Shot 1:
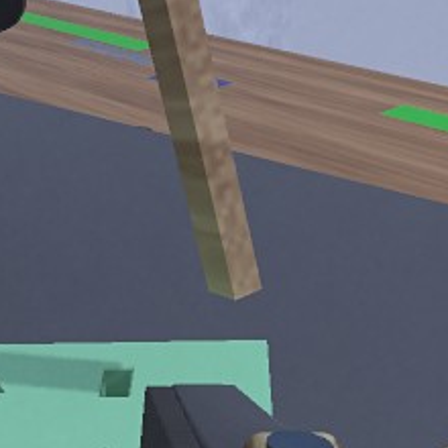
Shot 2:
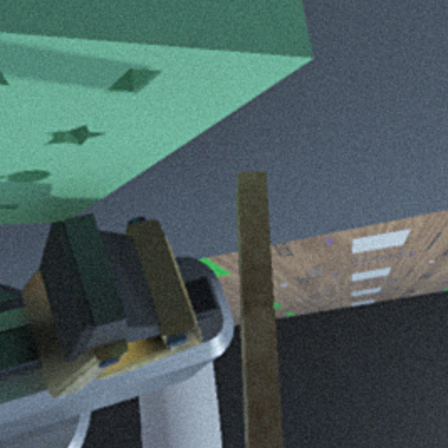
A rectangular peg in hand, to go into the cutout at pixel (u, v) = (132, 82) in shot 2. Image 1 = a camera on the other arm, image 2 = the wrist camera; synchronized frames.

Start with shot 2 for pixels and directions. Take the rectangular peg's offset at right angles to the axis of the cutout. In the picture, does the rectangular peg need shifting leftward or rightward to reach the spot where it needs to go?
It needs shifting leftward.
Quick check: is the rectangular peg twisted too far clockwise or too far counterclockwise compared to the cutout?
counterclockwise
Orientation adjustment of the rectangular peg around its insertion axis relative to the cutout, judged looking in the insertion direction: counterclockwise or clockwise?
clockwise
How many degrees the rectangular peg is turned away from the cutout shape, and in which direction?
29° counterclockwise
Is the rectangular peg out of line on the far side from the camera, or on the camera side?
On the far side from the camera, 9.2 mm.
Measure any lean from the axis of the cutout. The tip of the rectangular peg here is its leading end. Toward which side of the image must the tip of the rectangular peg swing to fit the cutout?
Left
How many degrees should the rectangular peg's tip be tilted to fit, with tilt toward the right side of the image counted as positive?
-7°
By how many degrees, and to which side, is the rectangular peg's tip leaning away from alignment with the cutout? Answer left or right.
7 degrees, right
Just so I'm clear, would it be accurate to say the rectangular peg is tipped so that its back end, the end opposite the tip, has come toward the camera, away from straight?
Yes
